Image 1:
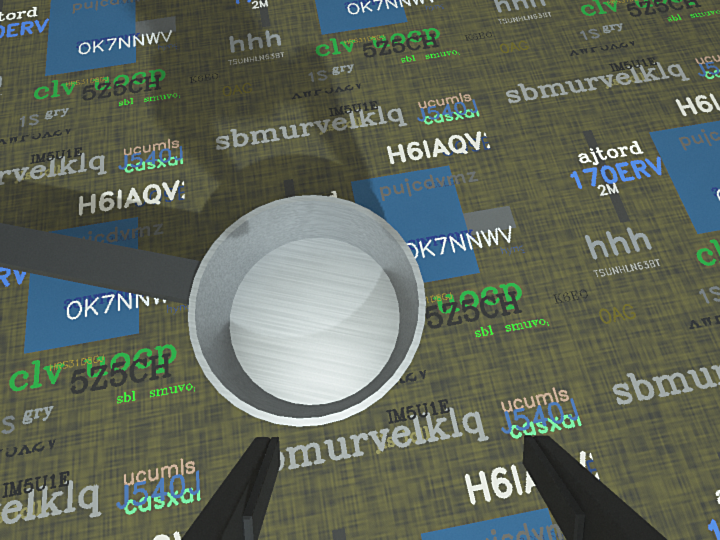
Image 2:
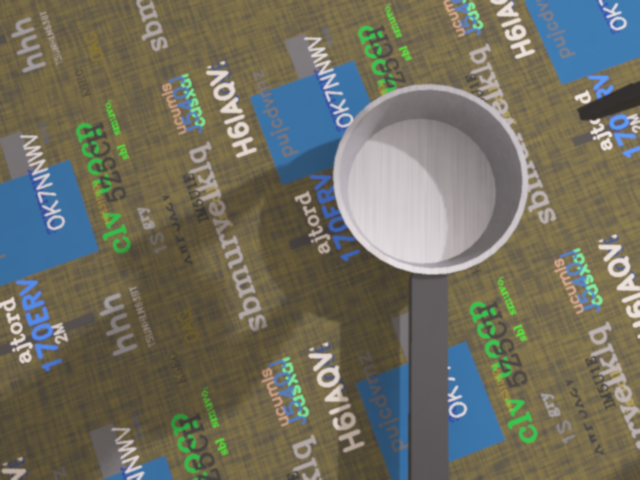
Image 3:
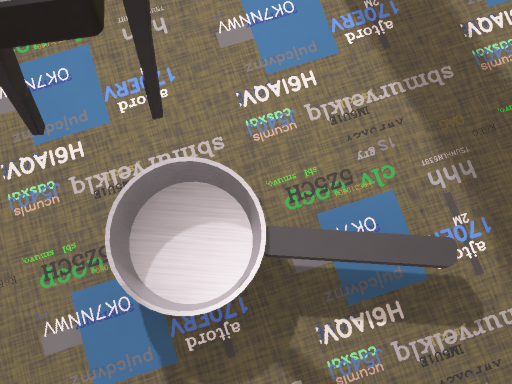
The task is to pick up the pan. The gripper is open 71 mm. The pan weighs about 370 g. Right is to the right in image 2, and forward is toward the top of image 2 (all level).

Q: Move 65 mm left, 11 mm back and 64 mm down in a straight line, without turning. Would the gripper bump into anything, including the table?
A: No.
